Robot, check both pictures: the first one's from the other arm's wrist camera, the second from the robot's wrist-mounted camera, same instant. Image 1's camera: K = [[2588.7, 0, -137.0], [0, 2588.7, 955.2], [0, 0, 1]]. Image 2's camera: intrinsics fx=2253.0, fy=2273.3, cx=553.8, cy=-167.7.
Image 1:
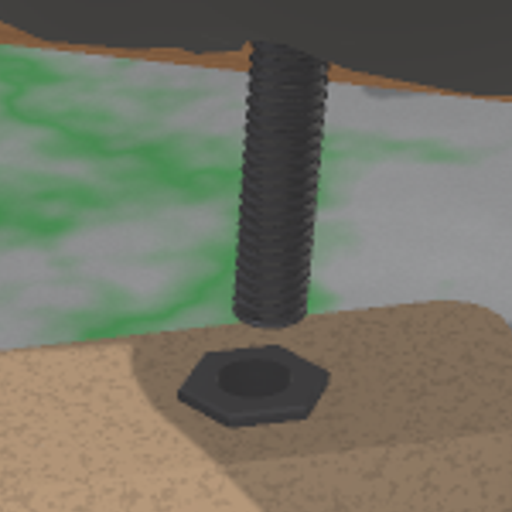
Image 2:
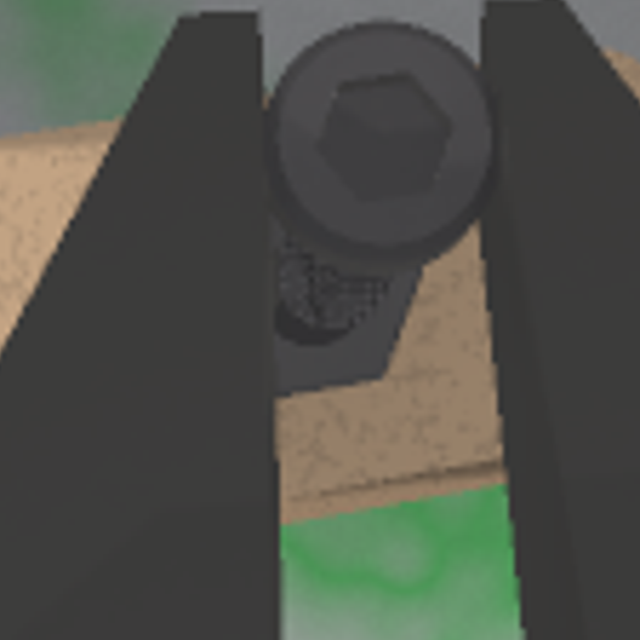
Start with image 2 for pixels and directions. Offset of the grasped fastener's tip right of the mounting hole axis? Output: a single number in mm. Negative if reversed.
1
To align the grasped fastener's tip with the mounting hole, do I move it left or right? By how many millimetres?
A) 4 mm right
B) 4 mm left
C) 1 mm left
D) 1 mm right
C
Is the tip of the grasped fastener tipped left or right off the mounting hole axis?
Left
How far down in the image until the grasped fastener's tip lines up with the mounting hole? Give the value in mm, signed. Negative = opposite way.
0
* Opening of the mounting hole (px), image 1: (254, 378)
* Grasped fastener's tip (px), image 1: (269, 312)
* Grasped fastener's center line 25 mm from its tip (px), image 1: (288, 79)
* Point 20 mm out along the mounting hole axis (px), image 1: (258, 201)
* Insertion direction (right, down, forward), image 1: [0.08, 0.75, 0.66]
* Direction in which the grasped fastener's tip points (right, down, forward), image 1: [0.03, 0.75, 0.66]
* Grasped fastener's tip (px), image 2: (333, 273)
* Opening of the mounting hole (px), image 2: (313, 289)
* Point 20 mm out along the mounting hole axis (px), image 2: (313, 248)
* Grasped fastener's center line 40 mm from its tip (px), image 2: (373, 166)
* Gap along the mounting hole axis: 8 mm
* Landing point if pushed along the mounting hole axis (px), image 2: (332, 287)
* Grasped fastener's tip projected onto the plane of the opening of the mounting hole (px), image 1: (267, 377)
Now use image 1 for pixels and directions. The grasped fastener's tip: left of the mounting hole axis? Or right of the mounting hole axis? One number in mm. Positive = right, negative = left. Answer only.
1
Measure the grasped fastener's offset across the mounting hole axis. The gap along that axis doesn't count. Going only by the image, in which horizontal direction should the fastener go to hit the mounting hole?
Leftward
